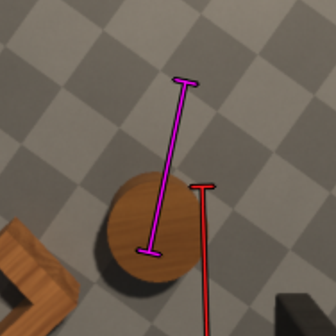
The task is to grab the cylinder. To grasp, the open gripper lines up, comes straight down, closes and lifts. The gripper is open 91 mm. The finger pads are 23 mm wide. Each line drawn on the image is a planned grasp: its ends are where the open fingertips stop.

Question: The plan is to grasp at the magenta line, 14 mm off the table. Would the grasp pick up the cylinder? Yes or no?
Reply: No
